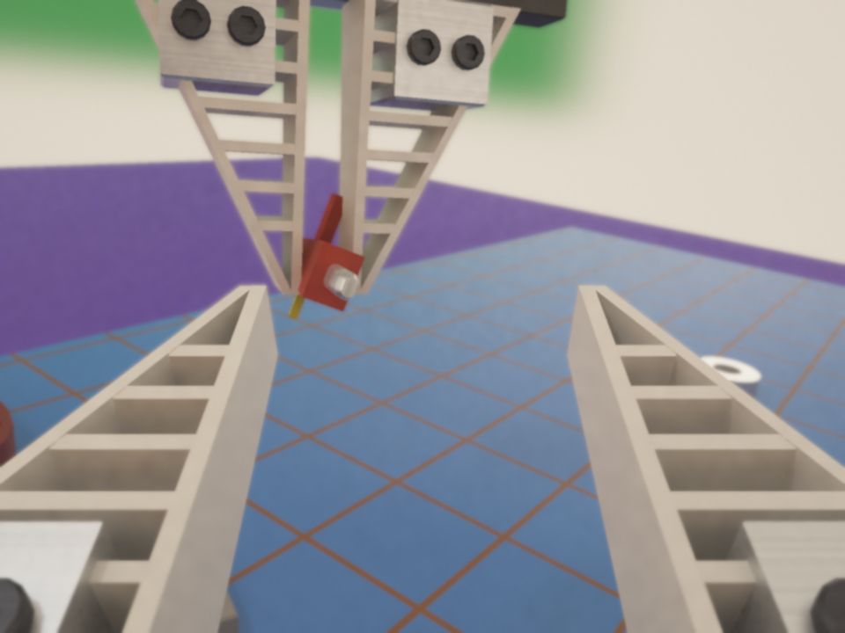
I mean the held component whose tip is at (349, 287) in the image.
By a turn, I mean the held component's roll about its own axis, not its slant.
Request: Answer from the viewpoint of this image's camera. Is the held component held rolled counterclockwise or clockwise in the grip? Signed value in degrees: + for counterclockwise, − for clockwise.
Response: -20
